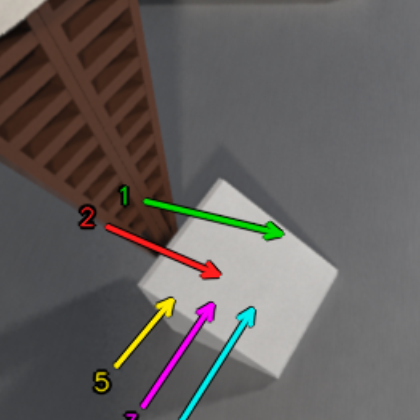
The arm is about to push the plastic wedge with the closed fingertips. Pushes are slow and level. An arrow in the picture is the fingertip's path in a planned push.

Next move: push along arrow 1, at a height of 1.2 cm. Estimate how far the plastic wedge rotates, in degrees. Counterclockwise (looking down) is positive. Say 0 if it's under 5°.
-39
